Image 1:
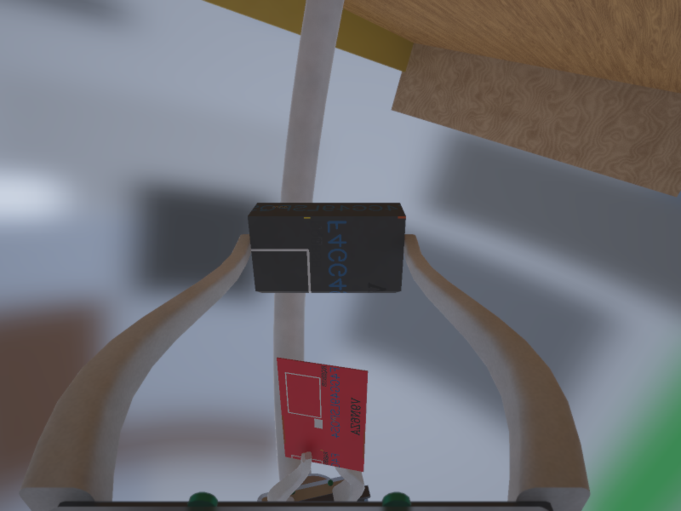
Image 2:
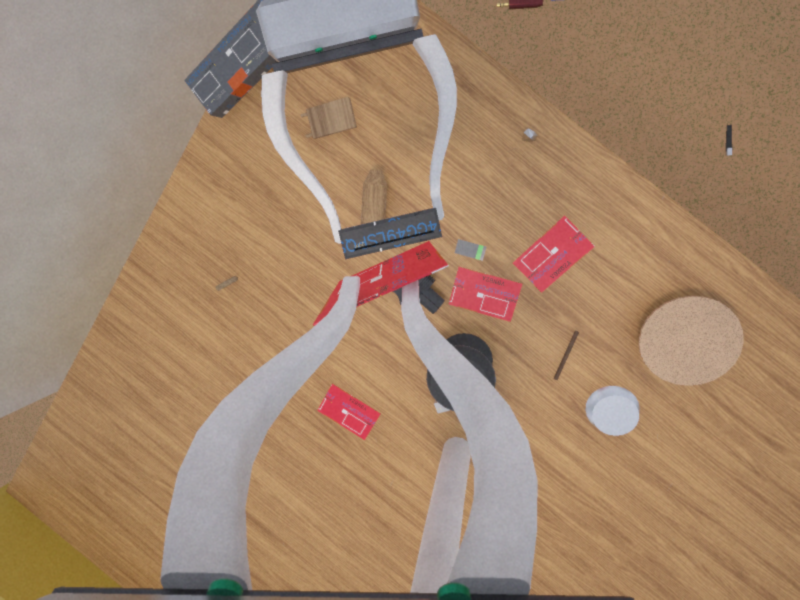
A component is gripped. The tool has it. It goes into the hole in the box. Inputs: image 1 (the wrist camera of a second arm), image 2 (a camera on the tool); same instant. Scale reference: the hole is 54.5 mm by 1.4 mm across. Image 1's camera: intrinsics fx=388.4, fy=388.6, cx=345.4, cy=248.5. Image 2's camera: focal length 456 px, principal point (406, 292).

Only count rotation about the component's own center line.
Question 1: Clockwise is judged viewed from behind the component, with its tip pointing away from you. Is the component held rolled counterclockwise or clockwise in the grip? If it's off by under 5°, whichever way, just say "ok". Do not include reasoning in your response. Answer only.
Counterclockwise

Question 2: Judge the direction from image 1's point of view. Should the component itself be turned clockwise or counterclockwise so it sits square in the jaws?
Counterclockwise

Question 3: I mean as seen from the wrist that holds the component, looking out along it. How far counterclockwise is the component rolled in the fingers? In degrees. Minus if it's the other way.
+26

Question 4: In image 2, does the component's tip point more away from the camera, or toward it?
Away
